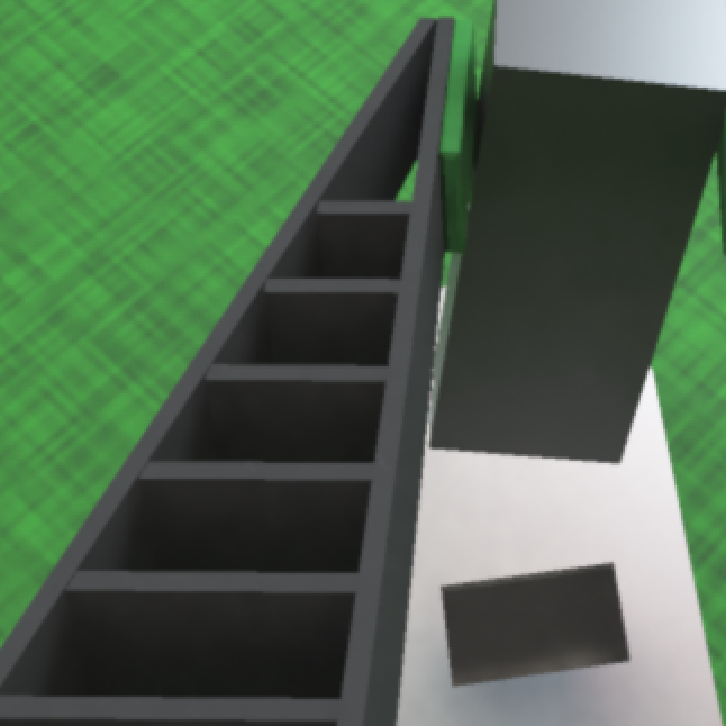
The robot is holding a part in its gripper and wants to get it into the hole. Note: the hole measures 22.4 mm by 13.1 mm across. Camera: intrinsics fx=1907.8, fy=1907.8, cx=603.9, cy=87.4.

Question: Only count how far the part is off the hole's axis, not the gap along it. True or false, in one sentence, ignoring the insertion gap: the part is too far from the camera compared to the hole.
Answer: True, it is too far from the camera.

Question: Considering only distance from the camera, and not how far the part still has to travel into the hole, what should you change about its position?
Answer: Move it closer to the camera

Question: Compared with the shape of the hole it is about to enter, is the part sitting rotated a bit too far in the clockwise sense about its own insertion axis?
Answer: Yes

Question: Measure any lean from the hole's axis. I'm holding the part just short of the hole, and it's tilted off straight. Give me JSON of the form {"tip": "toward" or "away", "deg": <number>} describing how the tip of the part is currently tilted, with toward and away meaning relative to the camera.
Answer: {"tip": "toward", "deg": 8}

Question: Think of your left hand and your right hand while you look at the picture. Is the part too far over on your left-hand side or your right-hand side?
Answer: It's too far over on the left-hand side.

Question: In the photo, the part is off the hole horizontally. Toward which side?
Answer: The left side

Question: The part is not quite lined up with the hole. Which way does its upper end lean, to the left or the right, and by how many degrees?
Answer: To the right, 6°

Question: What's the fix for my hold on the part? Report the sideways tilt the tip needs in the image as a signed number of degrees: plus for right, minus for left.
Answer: 6°
